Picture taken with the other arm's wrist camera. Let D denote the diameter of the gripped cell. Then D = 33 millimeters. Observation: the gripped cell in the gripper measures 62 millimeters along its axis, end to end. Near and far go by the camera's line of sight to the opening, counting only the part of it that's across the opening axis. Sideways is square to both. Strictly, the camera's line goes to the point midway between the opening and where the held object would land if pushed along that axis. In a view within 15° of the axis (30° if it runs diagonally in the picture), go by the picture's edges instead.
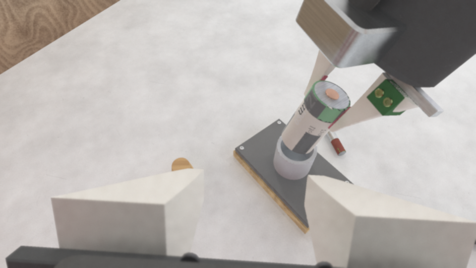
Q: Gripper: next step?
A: Tilt the gripped cell's top 14 deg left and 8 deg towards the camera, pivoting on its tip. Move the gripped cell 1.8 mm right and 3.2 mm away from the camera. Then guide it straight in.
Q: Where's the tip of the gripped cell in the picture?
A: (297, 139)
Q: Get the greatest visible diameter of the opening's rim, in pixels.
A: 34
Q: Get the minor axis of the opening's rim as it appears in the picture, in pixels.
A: 27
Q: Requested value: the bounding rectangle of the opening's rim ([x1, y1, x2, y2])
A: [280, 133, 313, 161]
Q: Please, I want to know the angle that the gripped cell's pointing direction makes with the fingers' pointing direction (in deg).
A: 11
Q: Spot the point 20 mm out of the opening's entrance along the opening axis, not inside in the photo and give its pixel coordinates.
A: (300, 135)
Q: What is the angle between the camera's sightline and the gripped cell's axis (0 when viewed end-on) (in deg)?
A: 46
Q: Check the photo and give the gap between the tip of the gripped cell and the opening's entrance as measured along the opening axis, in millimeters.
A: 16.2
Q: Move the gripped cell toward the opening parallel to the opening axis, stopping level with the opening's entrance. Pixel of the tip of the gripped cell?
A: (294, 148)
